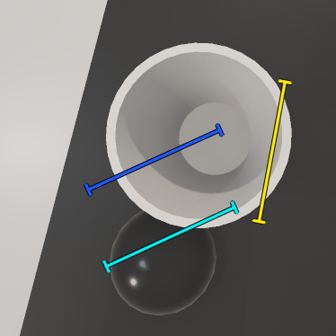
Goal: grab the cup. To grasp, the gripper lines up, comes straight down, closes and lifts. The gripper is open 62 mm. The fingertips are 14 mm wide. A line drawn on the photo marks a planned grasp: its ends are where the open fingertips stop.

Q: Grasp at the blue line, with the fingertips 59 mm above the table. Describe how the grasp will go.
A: It's held firmly, and lifts cleanly.
